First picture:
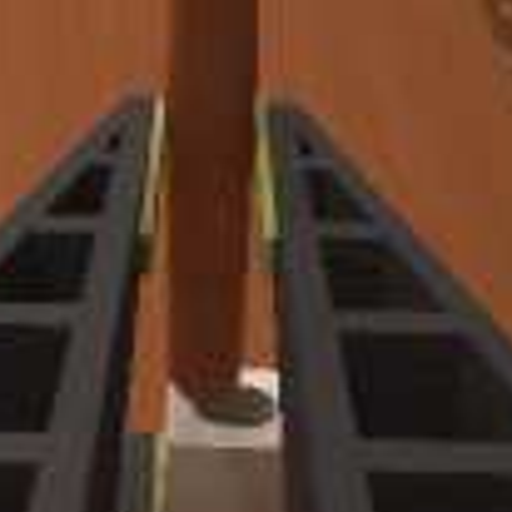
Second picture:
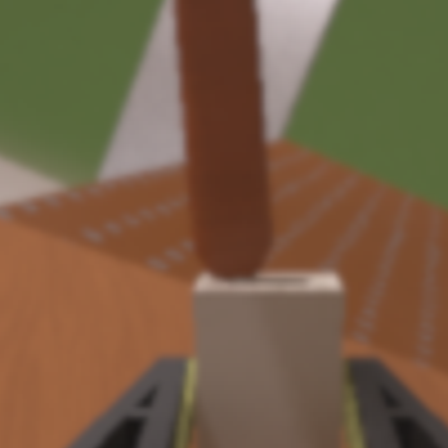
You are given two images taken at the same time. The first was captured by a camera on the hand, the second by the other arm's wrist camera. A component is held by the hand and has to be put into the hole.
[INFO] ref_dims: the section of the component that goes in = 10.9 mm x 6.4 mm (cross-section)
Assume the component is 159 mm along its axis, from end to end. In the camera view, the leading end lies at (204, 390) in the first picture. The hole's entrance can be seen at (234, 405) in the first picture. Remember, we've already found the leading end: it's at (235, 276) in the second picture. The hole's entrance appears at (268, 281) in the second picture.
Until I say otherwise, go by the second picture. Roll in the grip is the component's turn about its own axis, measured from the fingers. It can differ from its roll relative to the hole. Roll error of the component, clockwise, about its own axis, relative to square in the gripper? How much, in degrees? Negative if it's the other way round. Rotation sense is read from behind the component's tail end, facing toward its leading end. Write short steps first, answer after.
Across its leading end, its midline runs from (211, 277) to (259, 274)
Square in the fingers, that would run from (211, 277) to (259, 274)
So it's rolled about 0°
So: 0

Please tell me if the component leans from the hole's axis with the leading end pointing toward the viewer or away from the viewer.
Away

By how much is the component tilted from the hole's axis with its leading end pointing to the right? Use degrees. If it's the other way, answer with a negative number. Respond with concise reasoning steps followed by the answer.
Leading end at (235, 276)
30 mm back along its center line: (218, 46)
If it were straight, that would be at (234, 46)
The difference has a component of 15.2 px to the left
At about 7.75 px/mm, that's 15.2 / 7.75 = 2.0 mm
Its tail end leans asin(2.0 / 30) = 4° that way, so its leading end points to the right
So: 4
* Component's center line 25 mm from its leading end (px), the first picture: (206, 274)
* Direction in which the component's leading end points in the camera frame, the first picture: [-0.02, 0.78, 0.63]
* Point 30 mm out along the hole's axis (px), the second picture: (268, 48)
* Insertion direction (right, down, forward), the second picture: [0.00, 0.99, 0.15]
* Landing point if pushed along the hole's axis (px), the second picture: (235, 279)
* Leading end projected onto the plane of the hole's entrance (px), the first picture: (203, 392)
